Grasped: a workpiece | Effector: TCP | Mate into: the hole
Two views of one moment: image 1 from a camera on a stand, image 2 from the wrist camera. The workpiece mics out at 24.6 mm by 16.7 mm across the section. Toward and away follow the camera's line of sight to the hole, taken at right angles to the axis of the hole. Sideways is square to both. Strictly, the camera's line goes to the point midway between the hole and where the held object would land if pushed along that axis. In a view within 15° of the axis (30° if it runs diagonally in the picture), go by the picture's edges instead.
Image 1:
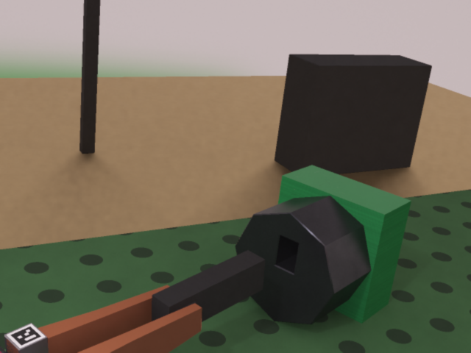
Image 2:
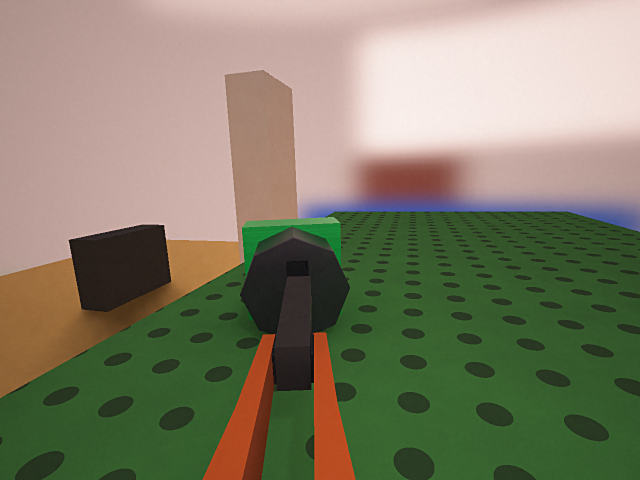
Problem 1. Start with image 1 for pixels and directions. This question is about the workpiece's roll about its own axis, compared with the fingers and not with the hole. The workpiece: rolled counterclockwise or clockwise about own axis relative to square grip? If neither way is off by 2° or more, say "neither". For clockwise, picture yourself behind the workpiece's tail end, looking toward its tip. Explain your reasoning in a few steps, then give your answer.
Across its tip, its midline runs from [254, 284] to [256, 254]
Square in the fingers, that would run from [254, 284] to [256, 254]
So it's rolled about 0°
=> neither

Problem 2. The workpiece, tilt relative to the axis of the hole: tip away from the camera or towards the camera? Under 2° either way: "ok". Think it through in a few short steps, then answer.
Tip at [255, 269]
50 mm back along its center line: [202, 296]
If it were straight, that would be at [207, 293]
The difference has a component of 5.9 px away from the camera
At about 1.03 px/mm, that's 5.9 / 1.03 = 5.7 mm
Its tail end leans asin(5.7 / 50) = 7° that way, so its tip points towards the camera
=> towards
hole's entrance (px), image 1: [286, 254]
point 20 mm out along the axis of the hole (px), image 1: [270, 262]
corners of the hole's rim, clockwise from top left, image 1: [279, 235], [298, 243], [293, 273], [274, 264]
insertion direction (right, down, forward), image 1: [0.64, -0.21, 0.74]
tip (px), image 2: [299, 292]
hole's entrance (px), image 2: [297, 276]
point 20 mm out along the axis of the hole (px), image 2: [298, 284]
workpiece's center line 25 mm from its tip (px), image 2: [298, 308]
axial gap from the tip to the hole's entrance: 37.2 mm
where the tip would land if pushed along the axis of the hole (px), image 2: [297, 276]
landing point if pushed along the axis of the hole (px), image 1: [286, 254]
